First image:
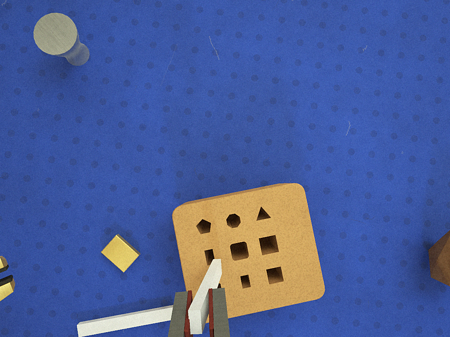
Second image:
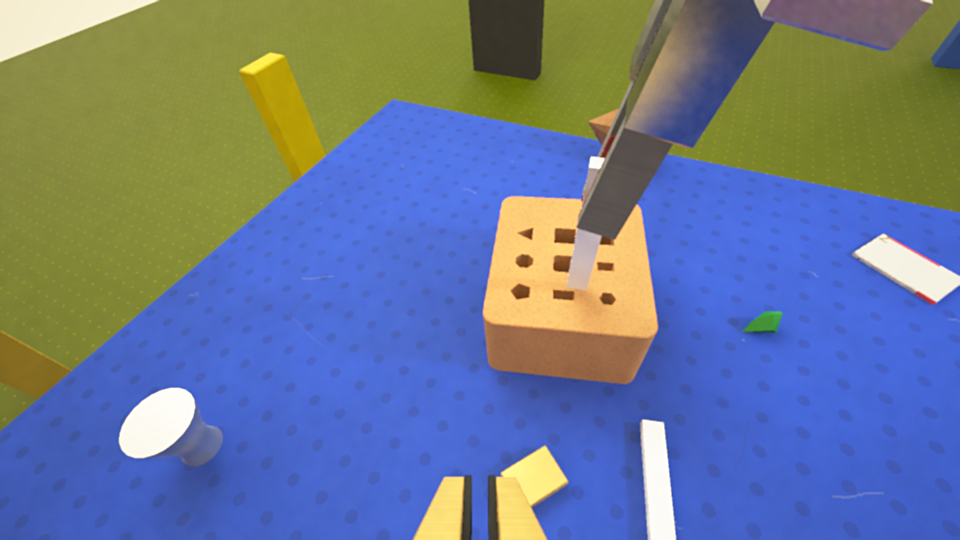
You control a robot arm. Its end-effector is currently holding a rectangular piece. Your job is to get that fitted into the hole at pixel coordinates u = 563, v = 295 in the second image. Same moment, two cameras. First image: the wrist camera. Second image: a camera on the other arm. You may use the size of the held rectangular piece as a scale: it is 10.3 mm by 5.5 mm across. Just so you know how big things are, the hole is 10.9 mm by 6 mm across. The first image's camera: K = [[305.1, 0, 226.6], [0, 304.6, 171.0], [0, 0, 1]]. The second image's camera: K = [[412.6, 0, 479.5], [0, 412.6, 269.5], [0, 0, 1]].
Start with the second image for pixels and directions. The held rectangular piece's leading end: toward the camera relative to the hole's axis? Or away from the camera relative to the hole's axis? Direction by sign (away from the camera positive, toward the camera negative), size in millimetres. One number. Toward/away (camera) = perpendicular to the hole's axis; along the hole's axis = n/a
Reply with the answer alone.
5.0

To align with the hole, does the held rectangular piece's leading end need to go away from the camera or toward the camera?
toward

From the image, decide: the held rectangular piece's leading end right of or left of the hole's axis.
right

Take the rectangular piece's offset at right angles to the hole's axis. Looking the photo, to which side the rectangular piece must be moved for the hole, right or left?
Left

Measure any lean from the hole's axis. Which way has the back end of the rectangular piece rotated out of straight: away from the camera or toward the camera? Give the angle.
Toward the camera, 6.8°

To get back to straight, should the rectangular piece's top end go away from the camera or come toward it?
Away

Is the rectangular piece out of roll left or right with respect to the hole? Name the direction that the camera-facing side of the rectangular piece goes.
left
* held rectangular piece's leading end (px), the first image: (217, 266)
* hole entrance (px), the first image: (209, 257)
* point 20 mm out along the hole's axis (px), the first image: (209, 264)
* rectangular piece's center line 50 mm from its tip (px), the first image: (206, 294)
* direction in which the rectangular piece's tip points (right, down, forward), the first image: [0.09, 0.01, 1.00]
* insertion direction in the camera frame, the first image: [-0.03, 0.04, 1.00]
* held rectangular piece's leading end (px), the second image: (577, 284)
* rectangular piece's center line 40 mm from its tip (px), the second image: (588, 236)
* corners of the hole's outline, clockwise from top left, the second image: (553, 289), (574, 291), (574, 300), (552, 298)
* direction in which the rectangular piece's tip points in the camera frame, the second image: [0.08, 0.55, 0.83]
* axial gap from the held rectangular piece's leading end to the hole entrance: 4.3 mm
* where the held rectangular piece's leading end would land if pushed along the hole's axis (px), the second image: (576, 289)
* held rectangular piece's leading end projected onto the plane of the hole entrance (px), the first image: (217, 264)
